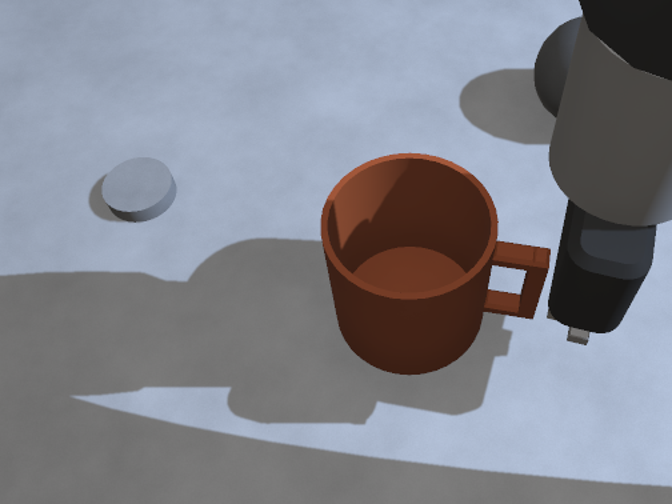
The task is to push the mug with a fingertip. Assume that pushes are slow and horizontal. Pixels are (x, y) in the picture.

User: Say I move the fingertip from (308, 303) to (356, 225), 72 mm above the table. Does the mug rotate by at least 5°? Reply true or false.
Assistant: true

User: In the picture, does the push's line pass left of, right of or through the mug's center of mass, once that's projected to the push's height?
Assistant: Left of it

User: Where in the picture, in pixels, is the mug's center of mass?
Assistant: (419, 276)

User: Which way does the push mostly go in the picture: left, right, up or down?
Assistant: up
